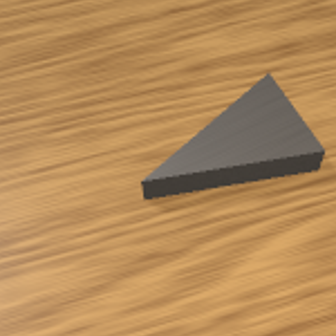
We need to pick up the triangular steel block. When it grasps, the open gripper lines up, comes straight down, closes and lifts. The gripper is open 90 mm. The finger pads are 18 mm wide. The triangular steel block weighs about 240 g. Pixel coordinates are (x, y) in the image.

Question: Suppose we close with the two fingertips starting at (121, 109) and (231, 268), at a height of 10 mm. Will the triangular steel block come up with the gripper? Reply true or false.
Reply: true
